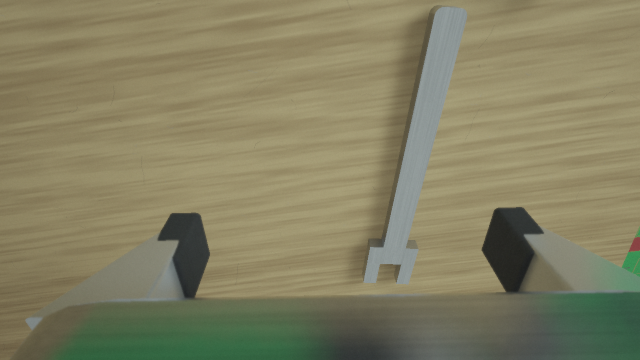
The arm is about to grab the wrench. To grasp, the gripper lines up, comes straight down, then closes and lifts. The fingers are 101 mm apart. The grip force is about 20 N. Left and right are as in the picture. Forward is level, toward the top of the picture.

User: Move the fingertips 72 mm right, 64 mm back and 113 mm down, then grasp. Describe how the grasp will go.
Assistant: It's held firmly, and lifts cleanly.
